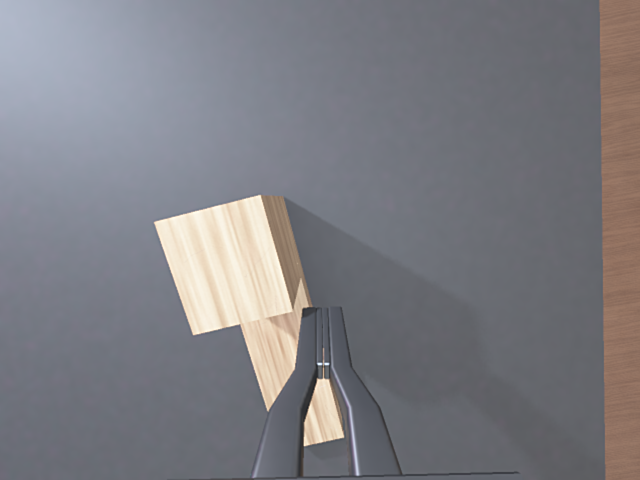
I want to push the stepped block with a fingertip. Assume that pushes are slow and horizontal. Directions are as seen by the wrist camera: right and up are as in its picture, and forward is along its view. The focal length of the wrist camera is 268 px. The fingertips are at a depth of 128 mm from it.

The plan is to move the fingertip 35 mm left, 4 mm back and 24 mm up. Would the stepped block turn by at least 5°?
Yes.

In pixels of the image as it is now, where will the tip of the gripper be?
(246, 266)
